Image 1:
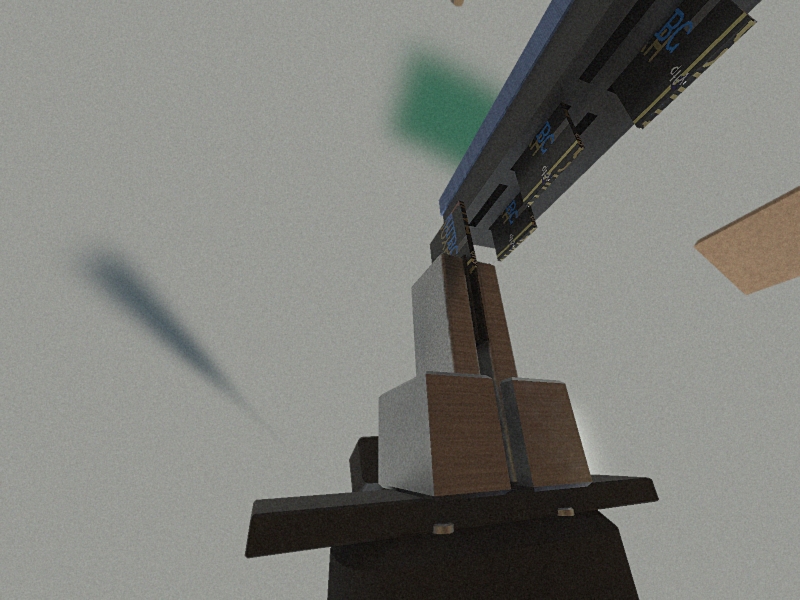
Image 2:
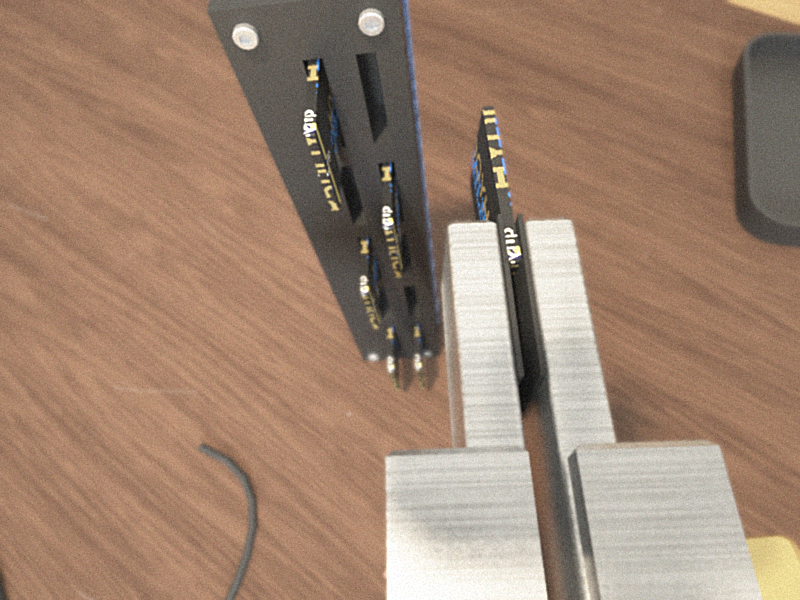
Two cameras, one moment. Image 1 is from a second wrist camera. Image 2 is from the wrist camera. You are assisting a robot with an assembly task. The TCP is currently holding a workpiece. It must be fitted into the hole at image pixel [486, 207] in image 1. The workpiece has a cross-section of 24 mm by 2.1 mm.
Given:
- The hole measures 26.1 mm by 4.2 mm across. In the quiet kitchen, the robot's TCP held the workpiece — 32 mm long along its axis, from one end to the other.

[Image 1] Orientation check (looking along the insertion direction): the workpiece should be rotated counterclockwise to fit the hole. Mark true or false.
True
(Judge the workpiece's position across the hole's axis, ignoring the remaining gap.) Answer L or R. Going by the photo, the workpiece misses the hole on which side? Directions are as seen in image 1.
L
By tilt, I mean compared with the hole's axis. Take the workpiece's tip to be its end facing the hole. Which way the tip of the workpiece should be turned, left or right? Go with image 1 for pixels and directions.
It should be turned to the right.
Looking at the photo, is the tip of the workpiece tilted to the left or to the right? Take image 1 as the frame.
To the left.
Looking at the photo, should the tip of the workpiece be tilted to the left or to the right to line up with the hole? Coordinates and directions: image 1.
To the right.
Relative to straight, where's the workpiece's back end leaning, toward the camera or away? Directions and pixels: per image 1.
It's leaning toward the camera.
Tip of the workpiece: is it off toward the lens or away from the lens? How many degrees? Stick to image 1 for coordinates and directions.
Away from the lens, 7°
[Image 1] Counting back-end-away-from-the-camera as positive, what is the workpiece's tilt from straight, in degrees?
-7 degrees
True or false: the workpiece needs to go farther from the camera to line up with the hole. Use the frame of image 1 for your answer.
True
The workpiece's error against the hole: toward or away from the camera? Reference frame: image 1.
Toward
